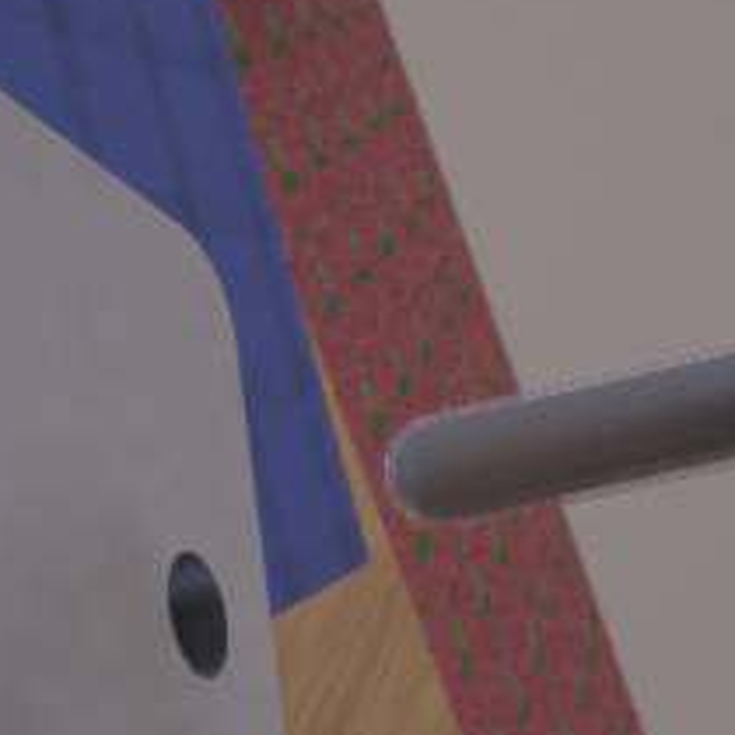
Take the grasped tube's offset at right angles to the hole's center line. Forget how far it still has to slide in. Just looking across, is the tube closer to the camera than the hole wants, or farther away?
closer
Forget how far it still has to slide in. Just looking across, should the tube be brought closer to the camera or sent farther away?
farther away
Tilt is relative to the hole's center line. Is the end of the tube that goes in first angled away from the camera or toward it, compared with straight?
toward
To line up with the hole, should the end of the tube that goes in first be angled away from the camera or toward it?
away
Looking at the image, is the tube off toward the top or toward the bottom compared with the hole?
It's off toward the top of the image.
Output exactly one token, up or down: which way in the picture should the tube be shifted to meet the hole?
down
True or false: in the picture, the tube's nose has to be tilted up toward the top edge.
False
